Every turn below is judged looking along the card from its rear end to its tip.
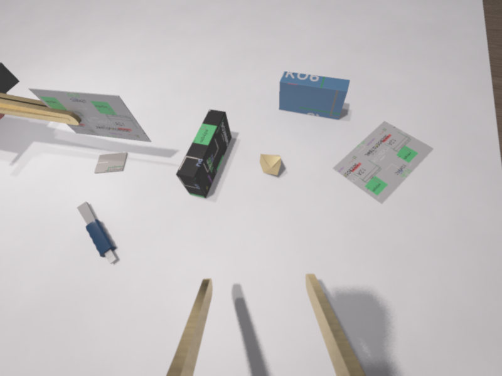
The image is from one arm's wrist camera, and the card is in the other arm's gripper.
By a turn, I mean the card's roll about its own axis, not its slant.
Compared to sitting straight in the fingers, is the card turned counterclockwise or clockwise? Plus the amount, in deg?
3° clockwise

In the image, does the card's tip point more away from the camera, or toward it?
Toward
